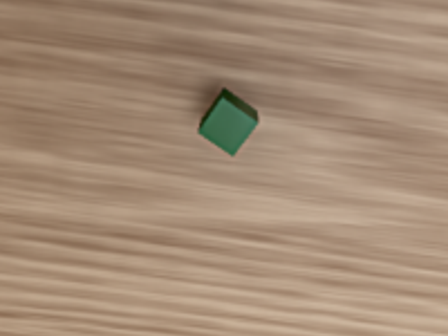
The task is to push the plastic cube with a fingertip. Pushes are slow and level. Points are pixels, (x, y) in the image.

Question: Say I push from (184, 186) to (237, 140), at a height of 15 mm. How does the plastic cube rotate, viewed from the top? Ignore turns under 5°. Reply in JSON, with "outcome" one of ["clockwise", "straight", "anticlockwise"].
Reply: {"outcome": "anticlockwise"}
